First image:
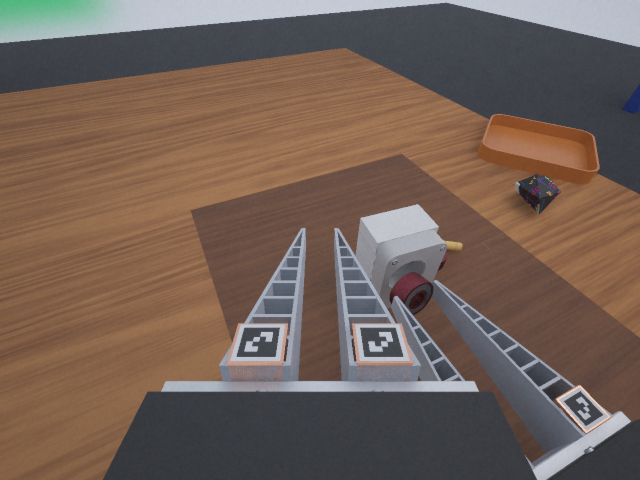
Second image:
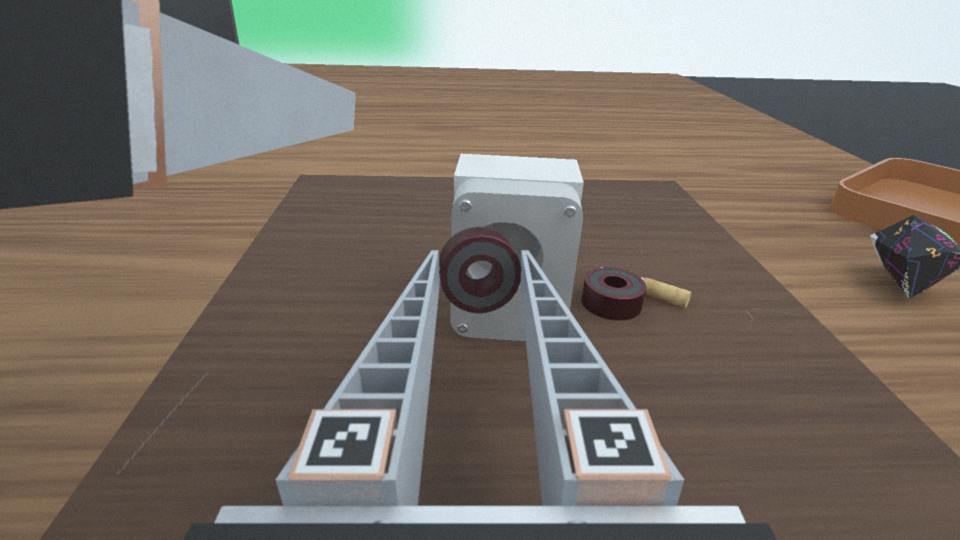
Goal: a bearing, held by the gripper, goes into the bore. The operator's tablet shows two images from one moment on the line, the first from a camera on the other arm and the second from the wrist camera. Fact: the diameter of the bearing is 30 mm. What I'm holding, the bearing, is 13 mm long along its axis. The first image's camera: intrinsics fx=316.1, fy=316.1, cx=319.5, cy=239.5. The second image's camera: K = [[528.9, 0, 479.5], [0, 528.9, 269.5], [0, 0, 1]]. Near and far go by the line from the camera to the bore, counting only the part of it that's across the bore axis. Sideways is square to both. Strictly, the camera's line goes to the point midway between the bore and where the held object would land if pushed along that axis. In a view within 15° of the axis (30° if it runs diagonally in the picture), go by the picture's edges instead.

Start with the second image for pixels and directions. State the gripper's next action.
Swing the bearing's back end 10° to the left and 12° away from the viewer, pivoting on its leading end. Move the bearing 10.3 mm to the right and 3.0 mm away from the viewer. Then slide it straight in.
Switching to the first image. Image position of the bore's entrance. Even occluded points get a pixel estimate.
[407, 275]
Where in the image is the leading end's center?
[405, 289]
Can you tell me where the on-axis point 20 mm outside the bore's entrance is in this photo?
[421, 295]
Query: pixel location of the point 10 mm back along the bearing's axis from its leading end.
[415, 297]
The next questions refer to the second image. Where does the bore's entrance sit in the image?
[503, 257]
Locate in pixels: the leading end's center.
[477, 264]
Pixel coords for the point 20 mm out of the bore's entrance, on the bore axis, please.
[502, 283]
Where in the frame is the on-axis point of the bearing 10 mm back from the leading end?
[480, 273]
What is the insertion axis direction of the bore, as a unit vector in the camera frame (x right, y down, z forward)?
[0.06, -0.50, 0.87]
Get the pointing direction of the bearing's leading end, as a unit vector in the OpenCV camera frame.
[-0.12, -0.32, 0.94]
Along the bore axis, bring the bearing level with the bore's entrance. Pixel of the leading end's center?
[479, 249]
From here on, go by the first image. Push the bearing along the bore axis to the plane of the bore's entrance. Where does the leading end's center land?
[396, 276]
